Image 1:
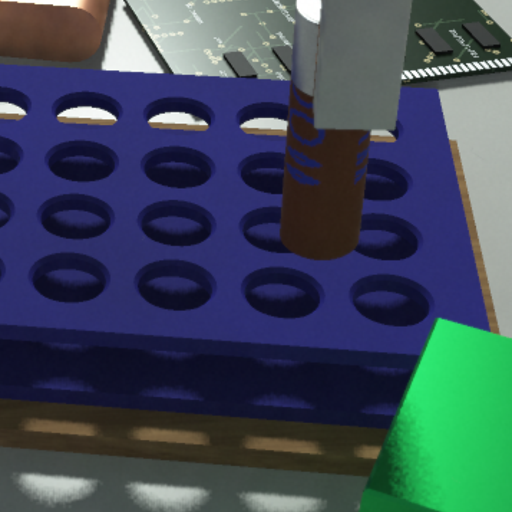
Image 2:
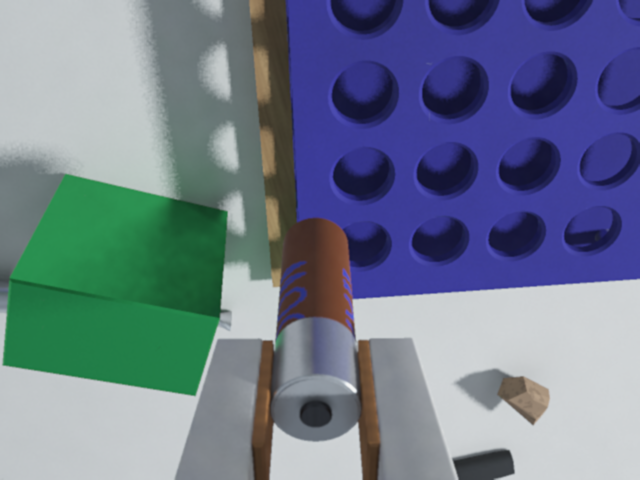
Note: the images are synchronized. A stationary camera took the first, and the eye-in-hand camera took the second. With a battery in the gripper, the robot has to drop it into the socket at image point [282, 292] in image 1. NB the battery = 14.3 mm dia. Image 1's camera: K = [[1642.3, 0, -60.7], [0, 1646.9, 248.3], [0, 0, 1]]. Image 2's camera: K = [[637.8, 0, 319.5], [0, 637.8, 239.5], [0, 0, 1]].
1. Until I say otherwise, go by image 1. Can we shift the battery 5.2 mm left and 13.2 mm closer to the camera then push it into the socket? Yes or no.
No. That move goes the wrong way. Swing the battery's rear end 3° right and 5° farther from the camera, pivoting on its tip. Move the battery 5.2 mm left and 13.2 mm farther from the camera. Then push it straight in.
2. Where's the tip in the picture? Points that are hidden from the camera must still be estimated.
(319, 236)
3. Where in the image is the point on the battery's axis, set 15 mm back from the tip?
(324, 171)
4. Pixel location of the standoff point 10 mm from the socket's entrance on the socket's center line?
(288, 251)
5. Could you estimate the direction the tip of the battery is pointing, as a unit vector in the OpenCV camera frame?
[0.08, 0.76, 0.65]
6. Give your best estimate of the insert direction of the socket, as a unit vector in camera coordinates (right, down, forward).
[0.01, 0.80, 0.60]
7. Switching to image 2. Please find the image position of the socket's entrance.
(362, 177)
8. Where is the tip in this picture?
(315, 245)
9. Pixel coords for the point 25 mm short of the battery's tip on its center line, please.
(315, 313)
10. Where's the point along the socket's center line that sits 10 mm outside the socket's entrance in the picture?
(368, 196)
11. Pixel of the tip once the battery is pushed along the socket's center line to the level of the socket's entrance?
(308, 192)
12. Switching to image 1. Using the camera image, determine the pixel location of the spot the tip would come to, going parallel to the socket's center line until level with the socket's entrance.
(303, 337)
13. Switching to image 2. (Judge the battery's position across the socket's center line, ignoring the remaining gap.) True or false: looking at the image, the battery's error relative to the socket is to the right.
False
